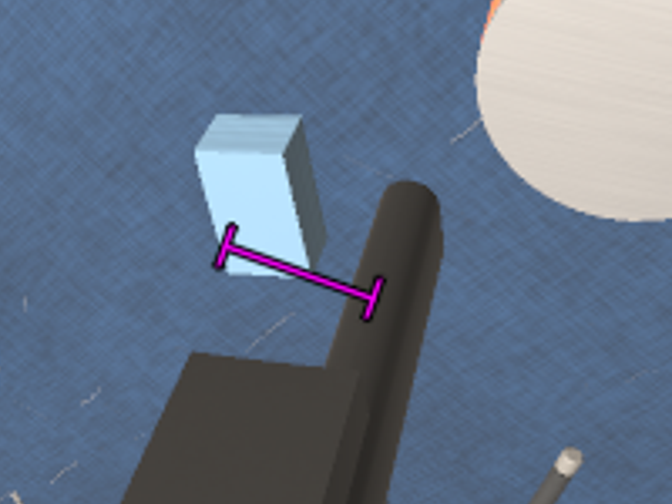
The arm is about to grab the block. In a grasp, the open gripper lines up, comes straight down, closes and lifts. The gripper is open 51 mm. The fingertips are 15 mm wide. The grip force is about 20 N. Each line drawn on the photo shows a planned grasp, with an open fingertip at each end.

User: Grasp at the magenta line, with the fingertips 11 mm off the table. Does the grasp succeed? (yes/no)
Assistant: no
